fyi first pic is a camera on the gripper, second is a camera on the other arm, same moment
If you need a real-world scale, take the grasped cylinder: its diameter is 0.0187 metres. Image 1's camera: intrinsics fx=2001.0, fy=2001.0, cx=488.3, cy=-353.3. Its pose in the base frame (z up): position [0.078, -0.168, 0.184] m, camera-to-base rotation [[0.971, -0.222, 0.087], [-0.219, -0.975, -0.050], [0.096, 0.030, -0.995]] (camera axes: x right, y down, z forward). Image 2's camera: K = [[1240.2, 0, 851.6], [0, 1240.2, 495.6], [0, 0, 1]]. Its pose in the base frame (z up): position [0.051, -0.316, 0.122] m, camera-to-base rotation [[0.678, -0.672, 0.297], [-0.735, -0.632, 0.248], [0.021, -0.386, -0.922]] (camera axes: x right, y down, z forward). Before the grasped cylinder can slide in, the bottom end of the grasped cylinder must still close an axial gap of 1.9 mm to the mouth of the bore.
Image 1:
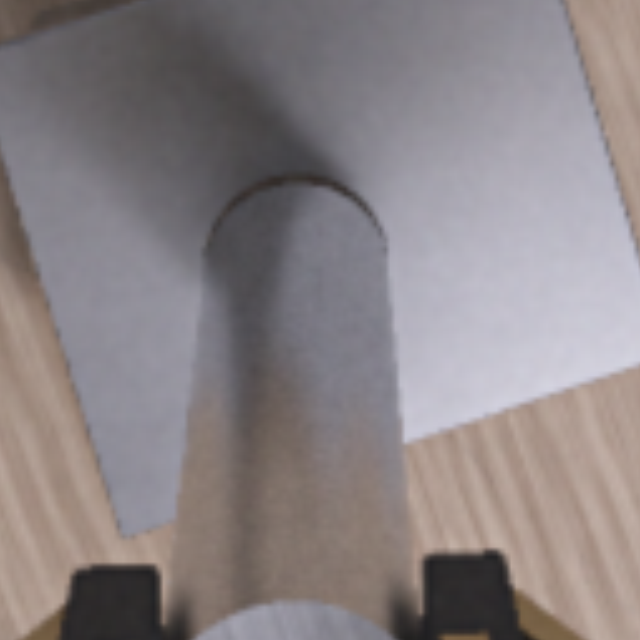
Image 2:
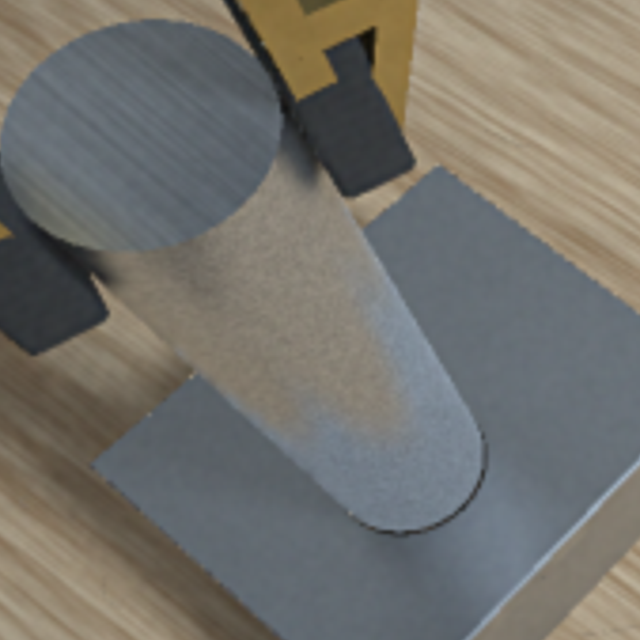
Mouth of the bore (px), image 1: (296, 264)
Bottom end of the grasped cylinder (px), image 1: (296, 271)
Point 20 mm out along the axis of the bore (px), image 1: (296, 337)
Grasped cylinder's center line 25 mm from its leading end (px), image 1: (294, 396)
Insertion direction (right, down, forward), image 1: [-0.10, -0.03, 0.99]
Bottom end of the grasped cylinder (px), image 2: (406, 458)
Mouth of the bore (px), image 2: (410, 464)
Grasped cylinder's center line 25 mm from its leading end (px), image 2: (342, 379)
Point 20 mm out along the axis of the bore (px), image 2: (354, 389)
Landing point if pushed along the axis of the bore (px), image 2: (410, 464)
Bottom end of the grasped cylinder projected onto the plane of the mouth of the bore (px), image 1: (296, 265)
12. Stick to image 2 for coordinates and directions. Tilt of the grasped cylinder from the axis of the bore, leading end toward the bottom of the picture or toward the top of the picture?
Up
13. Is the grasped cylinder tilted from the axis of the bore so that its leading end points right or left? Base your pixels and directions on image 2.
Left
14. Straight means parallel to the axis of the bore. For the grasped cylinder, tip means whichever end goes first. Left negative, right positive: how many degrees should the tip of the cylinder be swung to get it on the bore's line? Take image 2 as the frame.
3°
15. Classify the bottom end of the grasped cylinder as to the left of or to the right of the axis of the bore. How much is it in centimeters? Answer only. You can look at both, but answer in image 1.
0.00 cm
